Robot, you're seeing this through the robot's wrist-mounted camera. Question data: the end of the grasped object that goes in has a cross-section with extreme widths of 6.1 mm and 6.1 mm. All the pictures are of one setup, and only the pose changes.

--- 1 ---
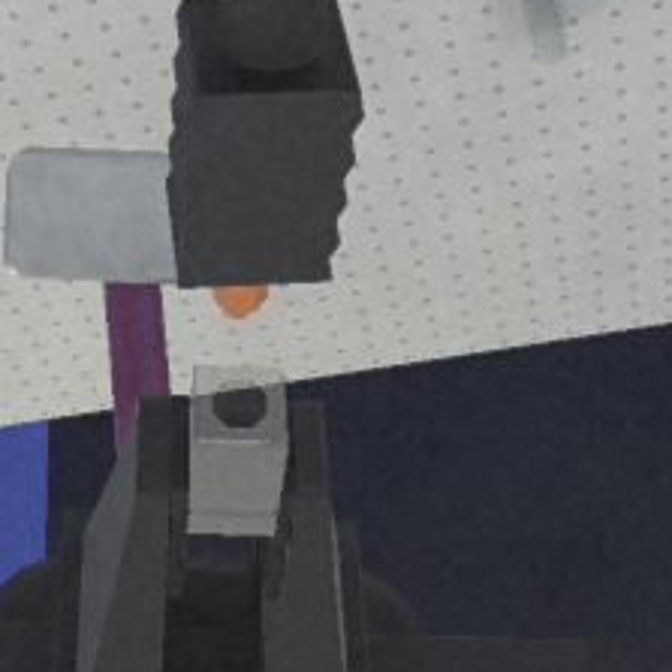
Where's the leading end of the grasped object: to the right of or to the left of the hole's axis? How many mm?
left, 1.5 mm
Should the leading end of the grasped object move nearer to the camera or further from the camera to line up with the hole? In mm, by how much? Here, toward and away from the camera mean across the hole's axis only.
nearer, 0.7 mm
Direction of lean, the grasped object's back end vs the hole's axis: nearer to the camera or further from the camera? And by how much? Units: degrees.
0°

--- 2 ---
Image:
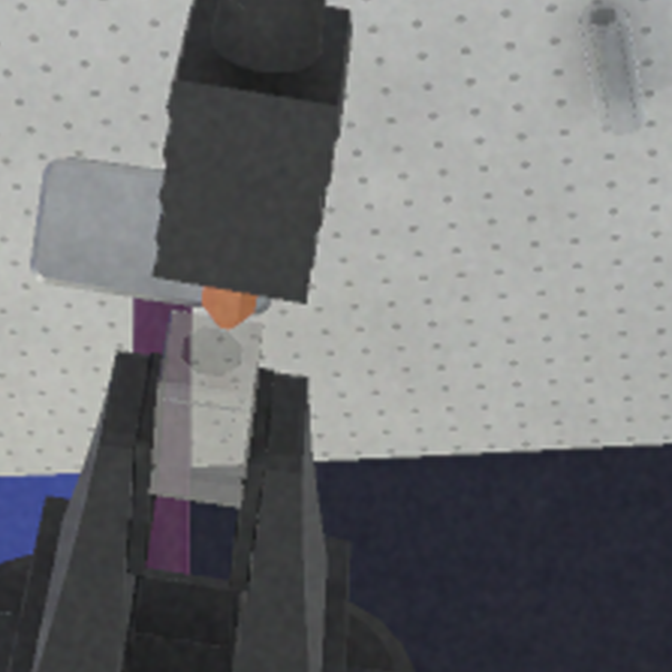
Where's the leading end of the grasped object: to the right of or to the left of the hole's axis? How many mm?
right, 1.3 mm
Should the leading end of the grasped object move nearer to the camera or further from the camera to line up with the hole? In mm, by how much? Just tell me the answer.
0.0 mm
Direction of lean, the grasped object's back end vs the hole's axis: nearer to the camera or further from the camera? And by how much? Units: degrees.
nearer, 2°

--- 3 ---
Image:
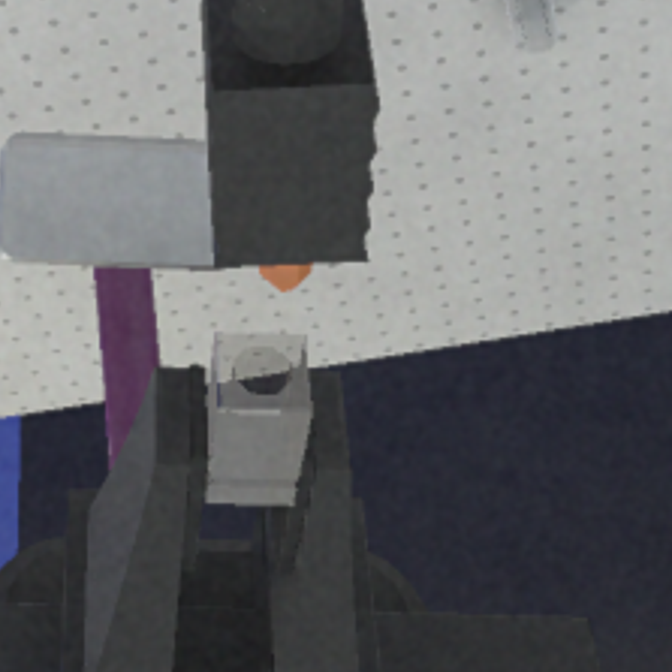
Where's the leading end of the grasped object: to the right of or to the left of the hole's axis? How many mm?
right, 0.9 mm
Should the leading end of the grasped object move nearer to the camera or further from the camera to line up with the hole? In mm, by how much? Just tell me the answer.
nearer, 2.8 mm
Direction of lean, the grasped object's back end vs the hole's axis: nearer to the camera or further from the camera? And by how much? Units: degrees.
nearer, 5°

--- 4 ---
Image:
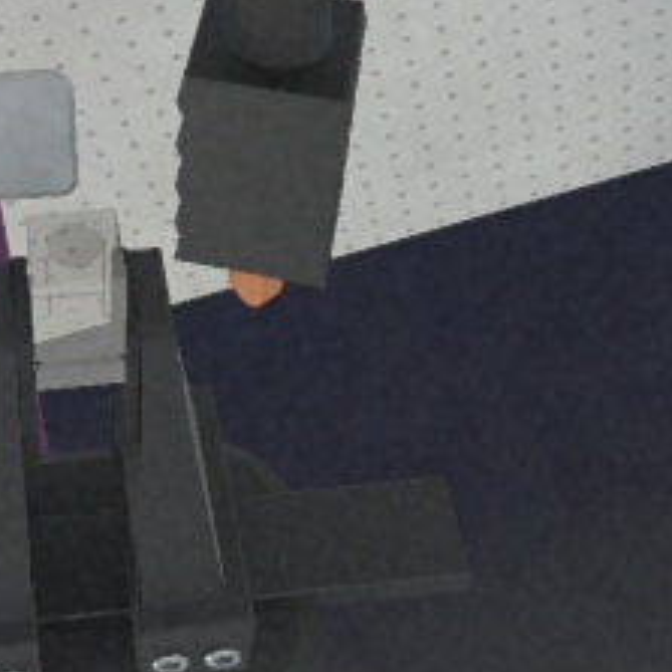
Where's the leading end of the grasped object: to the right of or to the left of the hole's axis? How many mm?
right, 21.7 mm
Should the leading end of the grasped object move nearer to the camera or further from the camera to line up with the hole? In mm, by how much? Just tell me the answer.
further, 7.9 mm
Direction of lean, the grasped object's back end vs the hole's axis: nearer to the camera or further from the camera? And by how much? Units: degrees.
nearer, 2°
